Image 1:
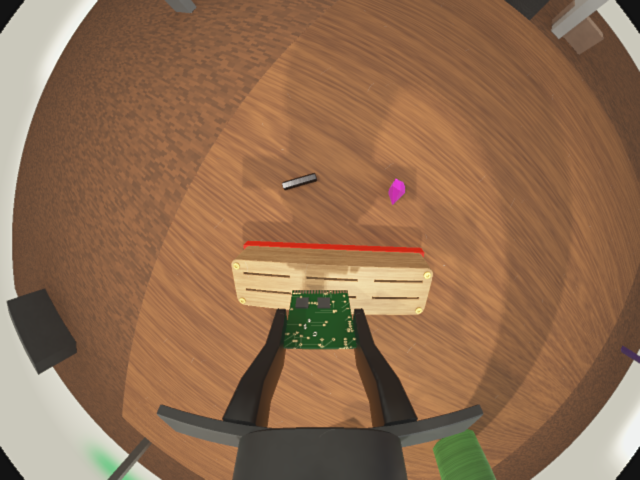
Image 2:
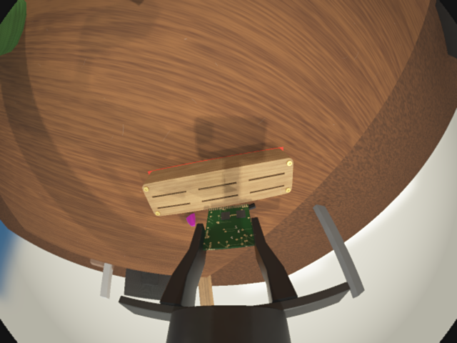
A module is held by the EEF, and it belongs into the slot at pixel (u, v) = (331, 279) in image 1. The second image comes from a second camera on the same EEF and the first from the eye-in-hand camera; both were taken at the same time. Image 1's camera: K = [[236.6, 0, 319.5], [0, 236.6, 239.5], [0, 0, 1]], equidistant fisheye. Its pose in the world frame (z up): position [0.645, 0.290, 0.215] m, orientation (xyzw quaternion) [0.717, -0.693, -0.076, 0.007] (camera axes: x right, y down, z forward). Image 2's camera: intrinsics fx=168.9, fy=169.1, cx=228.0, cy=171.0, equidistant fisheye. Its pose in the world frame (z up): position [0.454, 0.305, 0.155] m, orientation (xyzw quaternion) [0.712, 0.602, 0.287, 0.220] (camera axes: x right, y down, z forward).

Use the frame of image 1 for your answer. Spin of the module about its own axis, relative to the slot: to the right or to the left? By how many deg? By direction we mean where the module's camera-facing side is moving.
0°
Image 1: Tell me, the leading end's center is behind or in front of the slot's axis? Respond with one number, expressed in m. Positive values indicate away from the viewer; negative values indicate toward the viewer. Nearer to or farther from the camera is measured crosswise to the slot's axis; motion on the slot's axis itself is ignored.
0.001
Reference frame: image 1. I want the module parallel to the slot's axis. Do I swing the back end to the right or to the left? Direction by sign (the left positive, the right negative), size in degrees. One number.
6
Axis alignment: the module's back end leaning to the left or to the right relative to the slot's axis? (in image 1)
right
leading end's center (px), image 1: (320, 290)
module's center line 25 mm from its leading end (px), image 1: (320, 314)
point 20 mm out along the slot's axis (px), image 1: (329, 293)
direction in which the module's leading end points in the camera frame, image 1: [0.00, -0.42, 0.91]
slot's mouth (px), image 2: (220, 198)
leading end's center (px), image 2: (228, 206)
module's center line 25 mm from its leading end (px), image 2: (228, 223)
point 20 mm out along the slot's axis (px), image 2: (221, 210)
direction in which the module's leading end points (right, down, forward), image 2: [0.00, -0.42, 0.91]
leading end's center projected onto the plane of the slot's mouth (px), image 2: (226, 197)
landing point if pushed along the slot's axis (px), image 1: (322, 279)
